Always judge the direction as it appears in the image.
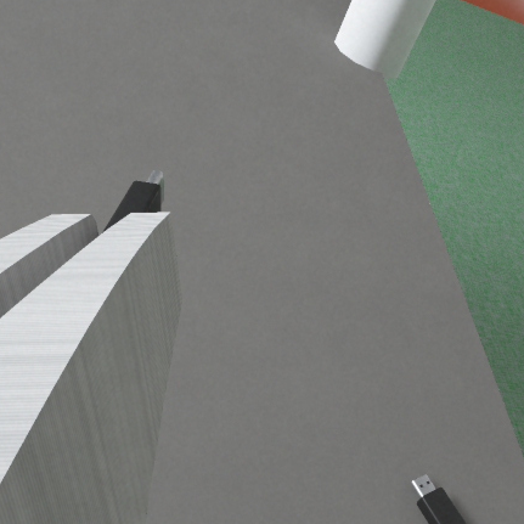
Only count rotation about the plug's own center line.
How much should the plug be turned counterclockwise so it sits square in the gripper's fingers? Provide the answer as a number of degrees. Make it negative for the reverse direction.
+9
